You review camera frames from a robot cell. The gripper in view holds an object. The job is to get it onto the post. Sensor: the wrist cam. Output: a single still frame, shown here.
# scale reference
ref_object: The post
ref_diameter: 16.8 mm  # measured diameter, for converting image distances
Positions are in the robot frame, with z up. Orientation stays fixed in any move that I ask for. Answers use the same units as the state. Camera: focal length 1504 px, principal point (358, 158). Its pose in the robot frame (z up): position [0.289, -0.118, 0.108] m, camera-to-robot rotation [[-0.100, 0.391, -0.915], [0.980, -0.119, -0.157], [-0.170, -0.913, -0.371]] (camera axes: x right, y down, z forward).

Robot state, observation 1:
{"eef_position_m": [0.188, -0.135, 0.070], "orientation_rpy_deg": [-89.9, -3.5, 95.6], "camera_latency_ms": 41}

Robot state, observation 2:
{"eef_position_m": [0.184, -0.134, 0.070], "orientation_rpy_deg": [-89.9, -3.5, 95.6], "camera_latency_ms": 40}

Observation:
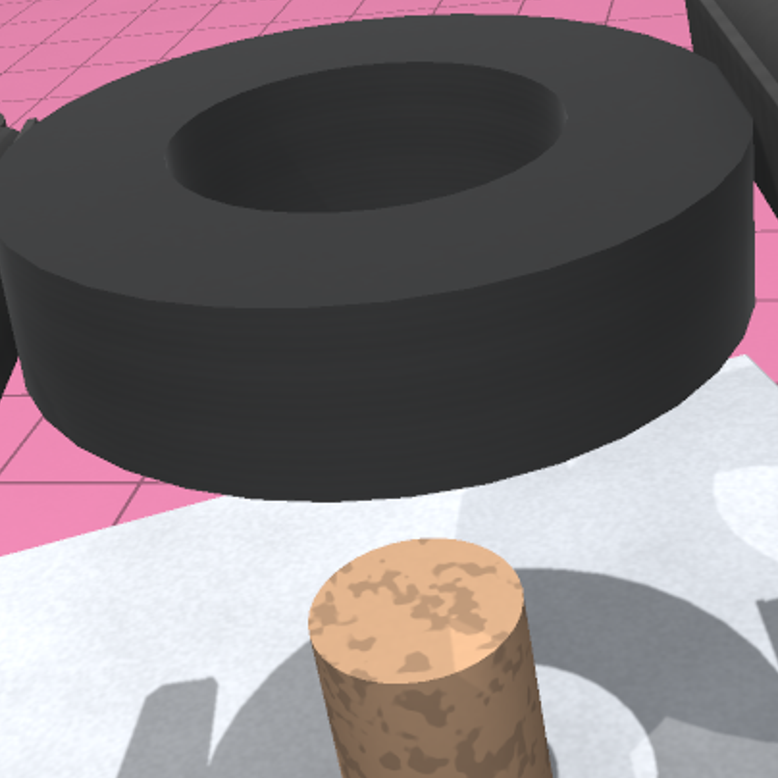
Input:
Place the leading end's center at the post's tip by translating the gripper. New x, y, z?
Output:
[0.181, -0.137, 0.041]

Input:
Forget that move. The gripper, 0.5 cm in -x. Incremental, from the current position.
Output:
[-0.005, 0.000, 0.000]

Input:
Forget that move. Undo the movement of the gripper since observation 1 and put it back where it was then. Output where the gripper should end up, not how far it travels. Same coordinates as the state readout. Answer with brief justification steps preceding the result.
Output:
Now at [0.184, -0.134, 0.070]
Move by [0.004, -0.001, 0.000]
x: 0.184 + 0.004 = 0.188
y: -0.134 - 0.001 = -0.135
z: 0.070 + 0.000 = 0.070
=> [0.188, -0.135, 0.070]
